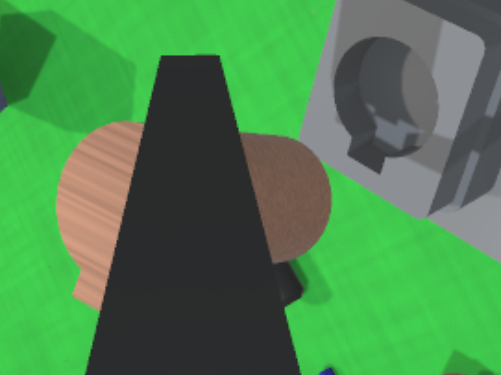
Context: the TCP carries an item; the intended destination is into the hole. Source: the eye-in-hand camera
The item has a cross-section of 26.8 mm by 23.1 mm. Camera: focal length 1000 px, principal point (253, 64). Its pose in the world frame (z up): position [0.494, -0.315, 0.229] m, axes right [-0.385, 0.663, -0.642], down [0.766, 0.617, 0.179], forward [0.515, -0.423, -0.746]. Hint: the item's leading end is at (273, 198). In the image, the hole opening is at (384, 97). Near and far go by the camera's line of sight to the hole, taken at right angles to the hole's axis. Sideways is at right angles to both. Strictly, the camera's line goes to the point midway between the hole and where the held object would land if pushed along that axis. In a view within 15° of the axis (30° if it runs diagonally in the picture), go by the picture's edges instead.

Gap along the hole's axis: 40 mm

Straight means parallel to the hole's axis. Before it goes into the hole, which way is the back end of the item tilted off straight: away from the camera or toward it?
The back end is tilted 19° toward the camera.

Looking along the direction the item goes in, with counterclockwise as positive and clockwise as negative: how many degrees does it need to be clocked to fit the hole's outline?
-6°

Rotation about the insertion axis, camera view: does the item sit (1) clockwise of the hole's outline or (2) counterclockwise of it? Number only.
2
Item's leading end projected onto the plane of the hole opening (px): (392, 145)
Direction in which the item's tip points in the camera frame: [0.45, 0.10, 0.89]
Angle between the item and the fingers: 46°

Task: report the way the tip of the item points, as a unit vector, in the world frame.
[0.36, -0.01, -0.93]

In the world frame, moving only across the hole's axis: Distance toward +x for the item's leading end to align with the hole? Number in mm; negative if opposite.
-7

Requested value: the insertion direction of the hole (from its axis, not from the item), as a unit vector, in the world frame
[0.00, 0.00, -1.00]

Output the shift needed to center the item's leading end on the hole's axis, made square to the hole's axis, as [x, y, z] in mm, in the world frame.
[-7.5, -7.2, 0.0]

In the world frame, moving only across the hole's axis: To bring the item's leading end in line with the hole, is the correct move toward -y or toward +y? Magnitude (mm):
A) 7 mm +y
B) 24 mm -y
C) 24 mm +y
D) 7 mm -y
D
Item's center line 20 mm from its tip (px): (221, 200)

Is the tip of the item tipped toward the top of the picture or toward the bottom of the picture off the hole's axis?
Down
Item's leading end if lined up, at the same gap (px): (262, 143)
